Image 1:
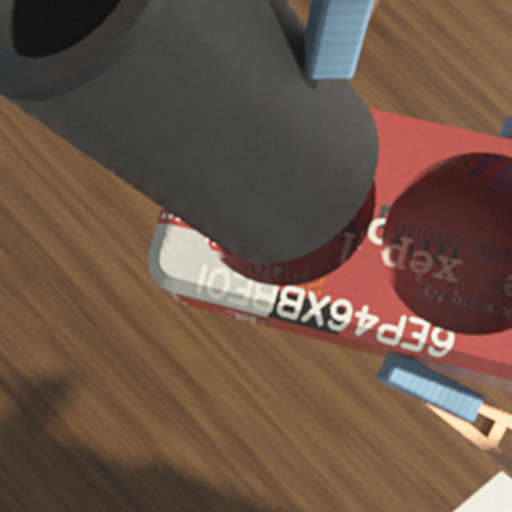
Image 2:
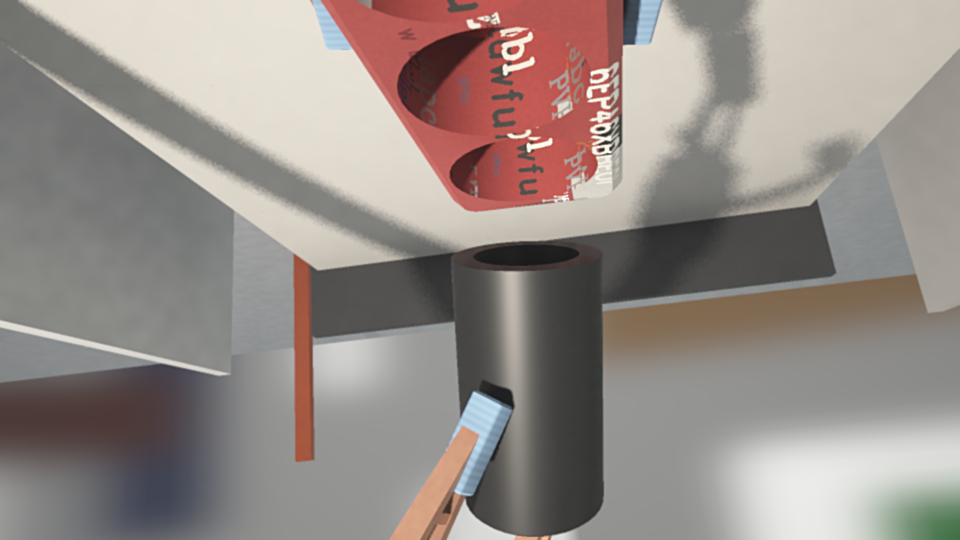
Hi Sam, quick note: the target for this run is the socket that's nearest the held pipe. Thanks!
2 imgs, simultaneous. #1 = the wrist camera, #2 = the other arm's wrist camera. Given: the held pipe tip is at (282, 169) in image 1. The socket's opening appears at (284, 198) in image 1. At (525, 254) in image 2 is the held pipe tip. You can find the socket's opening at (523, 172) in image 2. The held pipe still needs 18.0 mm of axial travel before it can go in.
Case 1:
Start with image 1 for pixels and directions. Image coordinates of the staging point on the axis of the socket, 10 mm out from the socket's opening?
(286, 186)
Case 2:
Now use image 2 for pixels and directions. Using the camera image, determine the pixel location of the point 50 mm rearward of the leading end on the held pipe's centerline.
(533, 471)
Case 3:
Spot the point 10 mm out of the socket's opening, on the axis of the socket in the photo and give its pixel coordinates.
(526, 216)
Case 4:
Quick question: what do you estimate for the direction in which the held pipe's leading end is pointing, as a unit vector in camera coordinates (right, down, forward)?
[-0.05, -0.97, -0.22]
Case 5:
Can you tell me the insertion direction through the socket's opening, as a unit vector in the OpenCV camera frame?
[-0.04, -0.96, 0.28]
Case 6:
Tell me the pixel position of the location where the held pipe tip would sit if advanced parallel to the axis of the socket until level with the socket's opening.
(520, 175)
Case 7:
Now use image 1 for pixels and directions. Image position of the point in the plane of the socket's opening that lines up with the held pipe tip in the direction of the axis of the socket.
(280, 192)
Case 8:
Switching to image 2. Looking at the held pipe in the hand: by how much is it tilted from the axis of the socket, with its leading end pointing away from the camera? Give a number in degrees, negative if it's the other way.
-29
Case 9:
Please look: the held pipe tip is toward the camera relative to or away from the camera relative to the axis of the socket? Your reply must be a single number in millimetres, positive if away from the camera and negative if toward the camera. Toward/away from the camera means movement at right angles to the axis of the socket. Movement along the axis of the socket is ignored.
1
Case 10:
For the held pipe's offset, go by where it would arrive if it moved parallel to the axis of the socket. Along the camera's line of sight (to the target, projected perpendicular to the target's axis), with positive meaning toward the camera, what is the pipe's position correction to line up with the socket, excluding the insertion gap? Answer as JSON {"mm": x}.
{"mm": 1}
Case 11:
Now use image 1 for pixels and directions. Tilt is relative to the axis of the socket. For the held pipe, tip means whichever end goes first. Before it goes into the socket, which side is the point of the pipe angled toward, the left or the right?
It's angled toward the right.
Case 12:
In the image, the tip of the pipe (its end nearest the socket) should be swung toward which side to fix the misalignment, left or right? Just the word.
left
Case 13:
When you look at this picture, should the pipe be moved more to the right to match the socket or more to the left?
right
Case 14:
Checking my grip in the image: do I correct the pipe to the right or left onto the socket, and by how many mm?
Right, 1 mm
